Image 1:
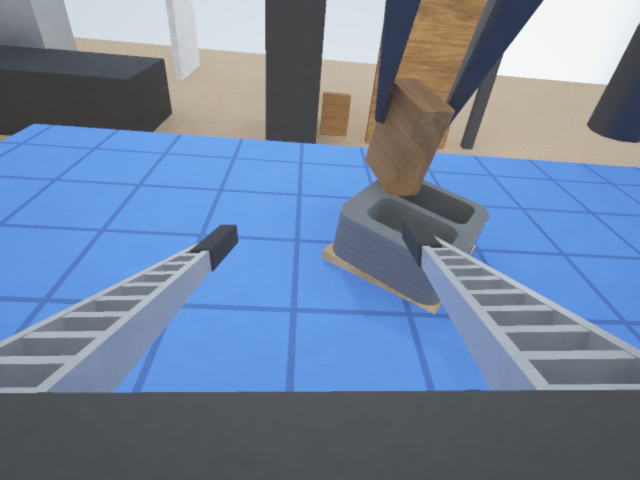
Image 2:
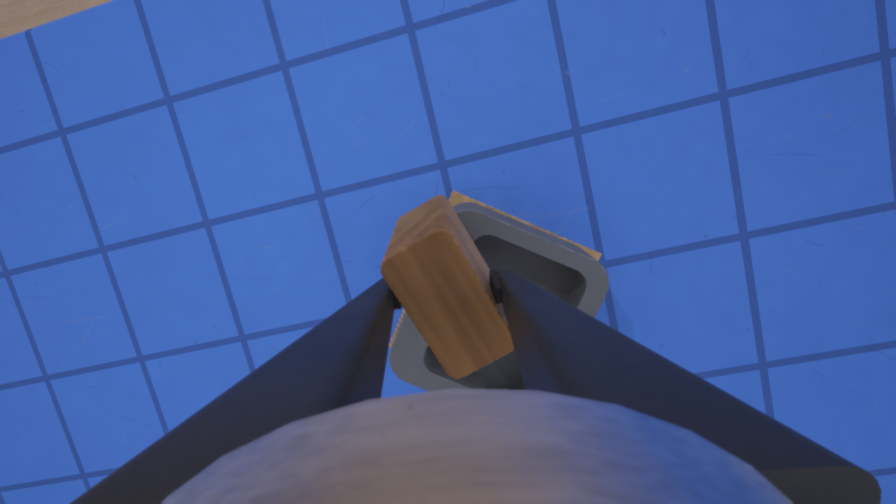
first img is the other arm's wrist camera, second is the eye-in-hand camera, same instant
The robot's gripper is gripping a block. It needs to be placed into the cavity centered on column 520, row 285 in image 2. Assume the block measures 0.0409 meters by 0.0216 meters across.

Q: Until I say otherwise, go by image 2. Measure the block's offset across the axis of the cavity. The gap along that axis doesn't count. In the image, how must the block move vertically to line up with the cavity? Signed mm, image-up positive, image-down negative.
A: -13 mm
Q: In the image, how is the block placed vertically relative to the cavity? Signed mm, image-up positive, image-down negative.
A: +13 mm
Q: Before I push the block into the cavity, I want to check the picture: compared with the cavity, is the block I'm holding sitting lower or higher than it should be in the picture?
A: higher
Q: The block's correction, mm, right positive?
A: 29 mm
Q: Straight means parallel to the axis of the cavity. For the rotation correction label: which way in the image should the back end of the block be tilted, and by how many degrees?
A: Left, 3.1°
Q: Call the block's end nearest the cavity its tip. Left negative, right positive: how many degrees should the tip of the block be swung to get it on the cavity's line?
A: 3.1°
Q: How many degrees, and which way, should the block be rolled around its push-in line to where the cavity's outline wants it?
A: 37.1° counterclockwise.
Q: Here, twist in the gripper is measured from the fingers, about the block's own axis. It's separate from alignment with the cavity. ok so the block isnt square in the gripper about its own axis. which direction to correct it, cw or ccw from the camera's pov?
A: cw
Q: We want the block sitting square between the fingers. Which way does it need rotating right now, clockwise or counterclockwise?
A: It needs rotating clockwise, by 27.4°.
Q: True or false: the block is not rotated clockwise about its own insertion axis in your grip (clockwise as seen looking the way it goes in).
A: True
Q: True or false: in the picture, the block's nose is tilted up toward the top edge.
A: True
